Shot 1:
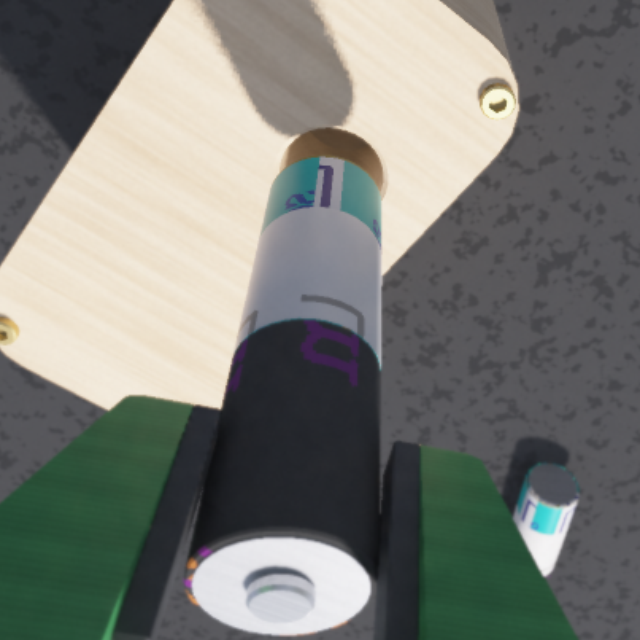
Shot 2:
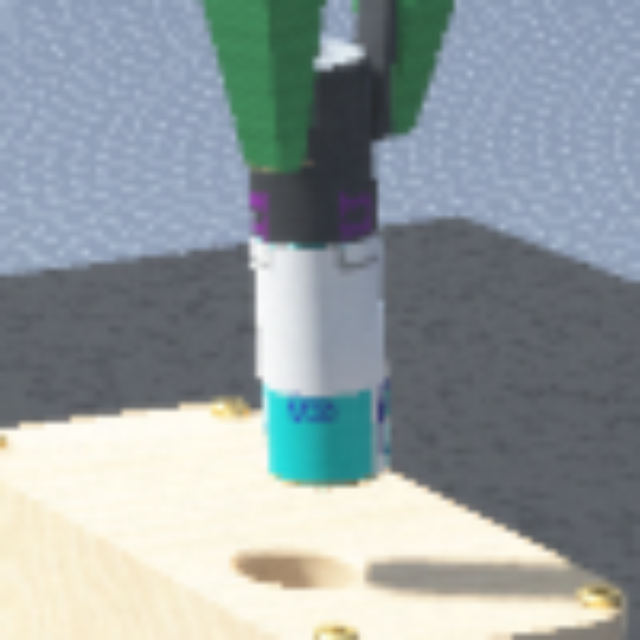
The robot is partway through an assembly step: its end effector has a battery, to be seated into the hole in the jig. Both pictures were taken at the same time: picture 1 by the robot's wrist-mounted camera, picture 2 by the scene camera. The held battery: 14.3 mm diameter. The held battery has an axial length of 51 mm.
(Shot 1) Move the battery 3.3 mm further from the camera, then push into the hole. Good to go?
No. Swing the battery's tail end 3.6 degrees to the left and 3.9 degrees nearer to the camera, pivoting on its tip. Then make that move, and push it straight in.
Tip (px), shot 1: (325, 201)
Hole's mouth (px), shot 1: (331, 177)
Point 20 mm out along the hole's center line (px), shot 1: (313, 255)
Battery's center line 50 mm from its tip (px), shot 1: (282, 589)
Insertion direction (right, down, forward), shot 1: [0.00, -0.49, 0.87]
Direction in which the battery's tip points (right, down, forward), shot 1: [-0.04, -0.56, 0.83]
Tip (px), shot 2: (328, 470)
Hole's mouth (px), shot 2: (300, 566)
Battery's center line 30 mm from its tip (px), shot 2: (314, 222)
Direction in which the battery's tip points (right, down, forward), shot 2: [0.10, 0.97, 0.20]
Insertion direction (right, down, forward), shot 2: [0.00, 0.98, 0.21]
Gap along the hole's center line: 12.5 mm
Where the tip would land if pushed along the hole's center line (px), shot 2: (324, 573)
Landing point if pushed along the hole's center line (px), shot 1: (335, 157)
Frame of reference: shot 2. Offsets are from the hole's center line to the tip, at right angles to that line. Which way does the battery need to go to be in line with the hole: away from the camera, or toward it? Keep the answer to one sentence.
It needs to go away from the camera.
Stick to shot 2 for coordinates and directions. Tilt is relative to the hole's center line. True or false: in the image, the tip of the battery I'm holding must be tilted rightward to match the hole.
False
